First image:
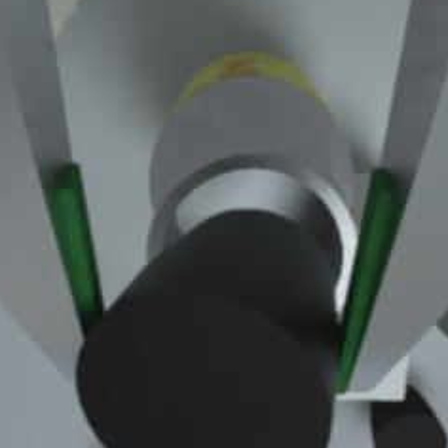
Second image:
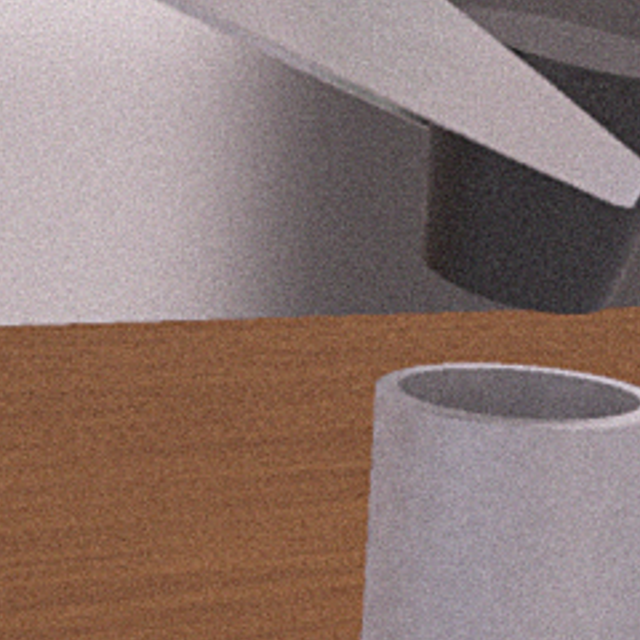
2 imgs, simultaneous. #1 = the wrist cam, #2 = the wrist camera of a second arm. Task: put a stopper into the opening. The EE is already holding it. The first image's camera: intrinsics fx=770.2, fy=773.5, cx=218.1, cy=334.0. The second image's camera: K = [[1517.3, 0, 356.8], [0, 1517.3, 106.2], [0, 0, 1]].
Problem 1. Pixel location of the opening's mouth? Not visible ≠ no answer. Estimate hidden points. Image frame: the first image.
(252, 259)
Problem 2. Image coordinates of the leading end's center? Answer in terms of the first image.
(253, 283)
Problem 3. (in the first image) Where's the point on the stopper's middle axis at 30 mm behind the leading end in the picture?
(205, 392)
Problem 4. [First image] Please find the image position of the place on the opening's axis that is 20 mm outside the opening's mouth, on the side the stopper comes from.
(253, 300)
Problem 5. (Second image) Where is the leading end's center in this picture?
(515, 274)
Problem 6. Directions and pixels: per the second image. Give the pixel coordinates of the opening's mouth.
(518, 391)
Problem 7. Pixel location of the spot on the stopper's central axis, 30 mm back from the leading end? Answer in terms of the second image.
(569, 65)
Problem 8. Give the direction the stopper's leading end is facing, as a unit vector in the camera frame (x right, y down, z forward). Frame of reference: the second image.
[-0.22, 0.95, 0.23]
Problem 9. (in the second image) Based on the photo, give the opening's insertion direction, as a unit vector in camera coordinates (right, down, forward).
[-0.05, 1.00, 0.02]
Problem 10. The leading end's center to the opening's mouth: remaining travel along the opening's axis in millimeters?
16.2 mm
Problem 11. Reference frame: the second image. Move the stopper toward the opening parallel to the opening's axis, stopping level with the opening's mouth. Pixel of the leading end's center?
(508, 391)
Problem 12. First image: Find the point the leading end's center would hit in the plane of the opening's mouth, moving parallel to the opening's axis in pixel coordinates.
(252, 252)
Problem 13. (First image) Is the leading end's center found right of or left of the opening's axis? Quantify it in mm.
right, 0.1 mm
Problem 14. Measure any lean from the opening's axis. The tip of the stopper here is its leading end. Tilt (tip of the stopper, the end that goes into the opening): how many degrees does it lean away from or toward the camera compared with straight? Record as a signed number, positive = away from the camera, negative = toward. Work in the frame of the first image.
-8°
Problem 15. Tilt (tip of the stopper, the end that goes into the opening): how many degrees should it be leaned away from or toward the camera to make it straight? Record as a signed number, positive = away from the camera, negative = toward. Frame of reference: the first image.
8°
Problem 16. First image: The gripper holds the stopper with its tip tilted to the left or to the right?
The tip is tilted to the right.
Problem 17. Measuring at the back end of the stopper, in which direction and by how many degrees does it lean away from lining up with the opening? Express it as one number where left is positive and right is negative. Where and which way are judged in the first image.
+13°
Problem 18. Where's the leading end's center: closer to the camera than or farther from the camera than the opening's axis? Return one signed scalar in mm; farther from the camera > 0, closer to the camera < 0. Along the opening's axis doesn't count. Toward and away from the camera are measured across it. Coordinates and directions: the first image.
-1.5
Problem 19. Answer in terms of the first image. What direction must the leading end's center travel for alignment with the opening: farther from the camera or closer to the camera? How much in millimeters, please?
farther, 1.5 mm
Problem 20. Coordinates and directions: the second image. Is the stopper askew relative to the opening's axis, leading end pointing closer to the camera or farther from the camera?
farther
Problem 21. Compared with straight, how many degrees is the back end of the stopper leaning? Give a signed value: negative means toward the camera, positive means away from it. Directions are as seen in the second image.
-11°
